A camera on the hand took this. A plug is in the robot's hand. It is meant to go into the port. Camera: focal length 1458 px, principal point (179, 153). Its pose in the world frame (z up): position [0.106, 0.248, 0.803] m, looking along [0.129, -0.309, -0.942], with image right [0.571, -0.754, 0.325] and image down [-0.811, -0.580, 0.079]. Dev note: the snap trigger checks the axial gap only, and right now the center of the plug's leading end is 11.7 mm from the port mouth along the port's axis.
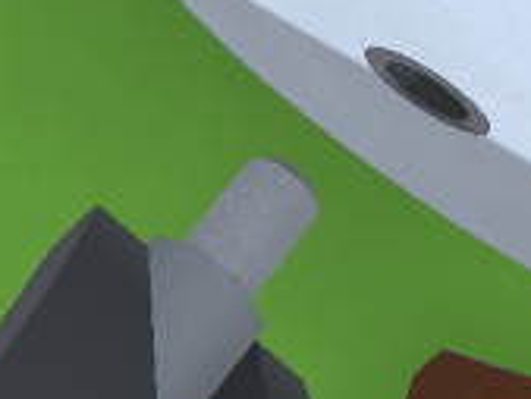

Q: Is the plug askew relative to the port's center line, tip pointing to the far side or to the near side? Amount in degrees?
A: far side, 13°
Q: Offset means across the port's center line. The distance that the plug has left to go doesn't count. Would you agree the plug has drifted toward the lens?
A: No
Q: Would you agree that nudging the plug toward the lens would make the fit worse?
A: No
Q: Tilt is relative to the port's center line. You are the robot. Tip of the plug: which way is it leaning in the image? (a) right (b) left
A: a
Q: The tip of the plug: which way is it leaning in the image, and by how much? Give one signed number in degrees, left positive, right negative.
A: -4°
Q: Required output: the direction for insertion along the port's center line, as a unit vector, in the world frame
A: [1.00, 0.00, 0.00]
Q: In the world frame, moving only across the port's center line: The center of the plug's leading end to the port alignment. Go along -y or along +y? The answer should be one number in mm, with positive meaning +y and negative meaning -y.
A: -0.5
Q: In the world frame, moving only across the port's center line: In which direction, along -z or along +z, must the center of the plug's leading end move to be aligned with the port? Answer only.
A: +z
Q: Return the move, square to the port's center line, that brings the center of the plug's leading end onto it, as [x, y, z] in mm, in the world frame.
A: [0.0, -0.5, 13.5]
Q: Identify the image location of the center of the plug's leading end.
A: (291, 178)
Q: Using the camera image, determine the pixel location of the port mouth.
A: (426, 91)
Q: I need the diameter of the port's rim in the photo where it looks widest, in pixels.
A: 101 px
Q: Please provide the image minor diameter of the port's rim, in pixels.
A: 26 px
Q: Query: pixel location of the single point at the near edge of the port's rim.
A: (435, 80)
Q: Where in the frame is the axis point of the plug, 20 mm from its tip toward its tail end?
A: (167, 332)
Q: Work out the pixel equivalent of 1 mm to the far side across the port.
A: 2.9
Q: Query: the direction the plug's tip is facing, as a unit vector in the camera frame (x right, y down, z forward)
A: [0.61, -0.72, 0.34]
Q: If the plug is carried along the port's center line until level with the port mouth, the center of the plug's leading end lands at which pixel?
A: (357, 82)
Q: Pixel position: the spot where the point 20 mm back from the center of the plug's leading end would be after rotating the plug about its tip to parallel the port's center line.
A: (175, 345)
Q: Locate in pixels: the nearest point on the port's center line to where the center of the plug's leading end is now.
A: (355, 195)
